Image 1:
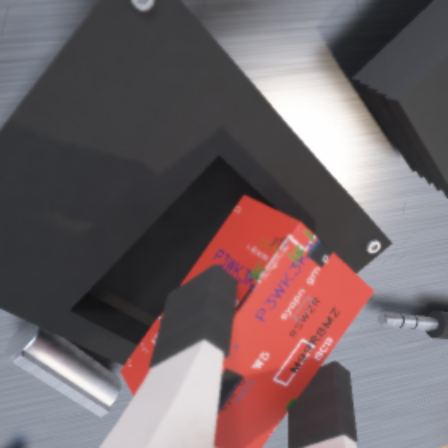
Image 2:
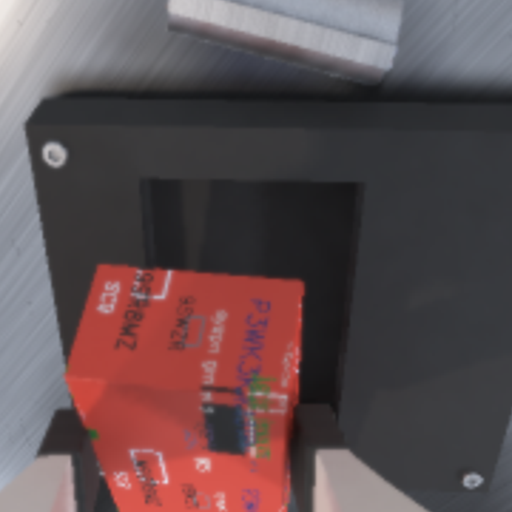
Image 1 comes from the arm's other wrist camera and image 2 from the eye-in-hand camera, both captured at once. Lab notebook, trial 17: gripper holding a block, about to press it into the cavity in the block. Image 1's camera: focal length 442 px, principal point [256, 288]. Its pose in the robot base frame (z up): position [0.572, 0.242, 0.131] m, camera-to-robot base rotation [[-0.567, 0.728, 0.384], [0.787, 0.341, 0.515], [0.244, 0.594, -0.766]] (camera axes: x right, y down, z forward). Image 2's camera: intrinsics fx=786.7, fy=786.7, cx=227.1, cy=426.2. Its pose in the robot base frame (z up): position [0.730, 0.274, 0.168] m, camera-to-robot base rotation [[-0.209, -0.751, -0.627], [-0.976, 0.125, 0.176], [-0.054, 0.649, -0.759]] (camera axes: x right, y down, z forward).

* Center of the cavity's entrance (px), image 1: [196, 277]
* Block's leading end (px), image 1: [227, 310]
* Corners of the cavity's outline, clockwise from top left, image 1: [218, 154], [316, 245], [179, 366], [69, 310]
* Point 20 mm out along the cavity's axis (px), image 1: [206, 317]
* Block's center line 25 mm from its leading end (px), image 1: [273, 351]
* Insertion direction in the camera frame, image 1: [-0.24, -0.59, 0.77]
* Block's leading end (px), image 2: [210, 364]
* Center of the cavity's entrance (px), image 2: [249, 321]
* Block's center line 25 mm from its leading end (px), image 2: [190, 465]
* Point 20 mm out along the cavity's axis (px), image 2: [246, 373]
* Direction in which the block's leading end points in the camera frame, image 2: [0.15, -0.85, 0.50]
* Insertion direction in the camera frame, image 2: [0.05, -0.65, 0.76]
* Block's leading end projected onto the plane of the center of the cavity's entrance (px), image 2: [215, 330]
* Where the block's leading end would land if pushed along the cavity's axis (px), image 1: [219, 284]
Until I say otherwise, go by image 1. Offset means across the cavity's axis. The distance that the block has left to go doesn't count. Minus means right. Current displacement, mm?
-6.6 mm
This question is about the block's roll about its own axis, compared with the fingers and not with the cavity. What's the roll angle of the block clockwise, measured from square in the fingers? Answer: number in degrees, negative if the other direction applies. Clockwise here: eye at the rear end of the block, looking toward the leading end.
-5
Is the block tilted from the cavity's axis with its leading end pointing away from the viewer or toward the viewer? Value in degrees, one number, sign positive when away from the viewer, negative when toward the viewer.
+6
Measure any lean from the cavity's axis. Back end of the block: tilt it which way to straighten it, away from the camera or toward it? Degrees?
Away from the camera, 6°
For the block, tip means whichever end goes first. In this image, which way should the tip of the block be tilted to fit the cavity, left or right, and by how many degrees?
Right, 19 degrees
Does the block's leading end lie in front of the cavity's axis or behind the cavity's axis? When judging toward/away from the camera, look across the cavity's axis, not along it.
Behind
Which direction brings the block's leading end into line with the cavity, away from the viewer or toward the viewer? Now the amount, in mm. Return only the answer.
Toward, 5.1 mm
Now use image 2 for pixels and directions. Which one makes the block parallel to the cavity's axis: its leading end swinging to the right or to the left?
Left
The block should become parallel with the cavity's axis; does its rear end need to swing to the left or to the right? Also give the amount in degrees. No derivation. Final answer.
Right, 5°
